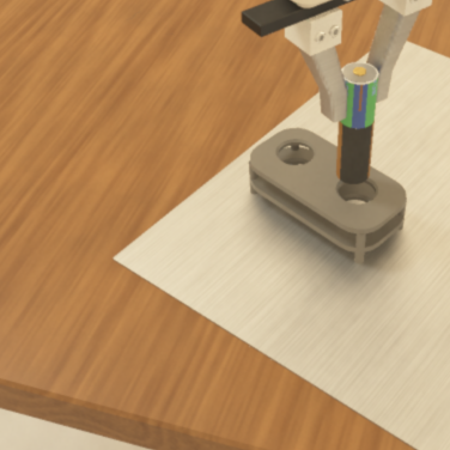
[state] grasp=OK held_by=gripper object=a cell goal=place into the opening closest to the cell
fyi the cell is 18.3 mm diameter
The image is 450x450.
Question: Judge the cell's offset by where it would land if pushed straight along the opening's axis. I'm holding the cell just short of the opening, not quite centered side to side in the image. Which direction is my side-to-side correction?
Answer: Rightward.

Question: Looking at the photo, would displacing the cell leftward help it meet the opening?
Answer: No

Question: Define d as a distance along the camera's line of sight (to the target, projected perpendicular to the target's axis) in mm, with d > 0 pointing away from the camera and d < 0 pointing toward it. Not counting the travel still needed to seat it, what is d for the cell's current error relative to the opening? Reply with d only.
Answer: 2.4
